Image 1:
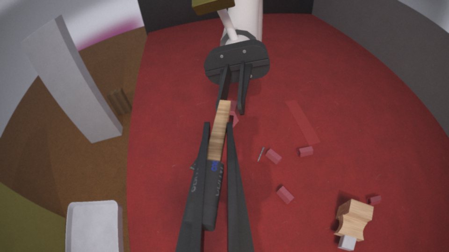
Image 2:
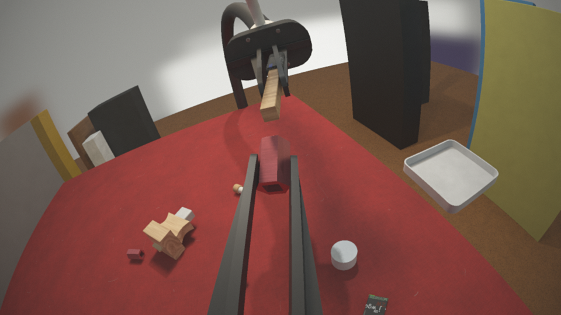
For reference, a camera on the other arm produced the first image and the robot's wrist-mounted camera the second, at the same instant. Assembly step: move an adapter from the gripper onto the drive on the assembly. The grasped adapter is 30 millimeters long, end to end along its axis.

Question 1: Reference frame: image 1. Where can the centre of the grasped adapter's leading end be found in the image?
(228, 119)
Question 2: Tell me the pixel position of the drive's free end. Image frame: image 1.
(225, 104)
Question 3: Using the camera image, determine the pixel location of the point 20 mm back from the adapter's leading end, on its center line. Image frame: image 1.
(231, 111)
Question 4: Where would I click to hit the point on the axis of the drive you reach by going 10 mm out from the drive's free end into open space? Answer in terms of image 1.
(226, 98)
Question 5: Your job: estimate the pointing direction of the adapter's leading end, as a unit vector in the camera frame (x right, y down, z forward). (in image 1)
[-0.17, 0.45, -0.88]
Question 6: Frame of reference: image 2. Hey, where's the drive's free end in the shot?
(269, 114)
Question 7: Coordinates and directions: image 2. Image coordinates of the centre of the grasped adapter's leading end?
(274, 144)
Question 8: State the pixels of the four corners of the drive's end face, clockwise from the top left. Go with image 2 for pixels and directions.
(259, 109), (275, 105), (279, 119), (264, 122)
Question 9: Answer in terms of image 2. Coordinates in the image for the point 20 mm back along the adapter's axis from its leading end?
(273, 172)
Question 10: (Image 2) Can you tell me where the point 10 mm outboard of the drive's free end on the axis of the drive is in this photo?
(268, 124)
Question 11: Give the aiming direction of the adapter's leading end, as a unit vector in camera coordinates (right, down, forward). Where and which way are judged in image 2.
[0.01, -0.86, 0.52]
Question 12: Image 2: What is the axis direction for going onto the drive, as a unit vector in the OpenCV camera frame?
[0.04, -0.68, 0.73]
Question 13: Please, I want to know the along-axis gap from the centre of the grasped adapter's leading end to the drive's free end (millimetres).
3.5
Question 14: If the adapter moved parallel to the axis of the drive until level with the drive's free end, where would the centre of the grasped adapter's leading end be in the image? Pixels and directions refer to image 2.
(274, 140)
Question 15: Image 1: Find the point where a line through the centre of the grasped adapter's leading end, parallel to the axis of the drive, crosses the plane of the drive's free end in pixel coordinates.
(227, 122)
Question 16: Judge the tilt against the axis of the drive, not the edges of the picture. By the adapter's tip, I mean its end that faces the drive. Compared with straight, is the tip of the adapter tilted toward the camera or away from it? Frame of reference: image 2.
The tip is tilted 16° toward the camera.
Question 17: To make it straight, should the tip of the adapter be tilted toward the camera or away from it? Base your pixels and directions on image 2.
The tip should be tilted 16° away from the camera.
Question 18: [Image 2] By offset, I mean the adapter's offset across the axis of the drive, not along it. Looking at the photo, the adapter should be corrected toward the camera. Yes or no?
Yes
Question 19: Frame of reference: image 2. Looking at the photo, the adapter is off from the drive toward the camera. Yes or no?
No
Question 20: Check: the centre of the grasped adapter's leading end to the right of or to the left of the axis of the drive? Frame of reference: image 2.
Right
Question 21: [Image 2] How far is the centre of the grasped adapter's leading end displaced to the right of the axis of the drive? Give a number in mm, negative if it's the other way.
4.9
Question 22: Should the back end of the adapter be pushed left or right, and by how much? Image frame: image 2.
Left, 3°
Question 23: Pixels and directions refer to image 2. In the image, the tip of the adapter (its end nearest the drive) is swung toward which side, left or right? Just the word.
left
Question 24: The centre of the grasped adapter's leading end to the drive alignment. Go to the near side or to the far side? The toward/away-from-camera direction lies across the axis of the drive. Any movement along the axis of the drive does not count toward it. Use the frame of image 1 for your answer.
Near side
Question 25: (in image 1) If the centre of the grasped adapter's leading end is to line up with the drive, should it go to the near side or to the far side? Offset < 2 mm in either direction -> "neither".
Near side
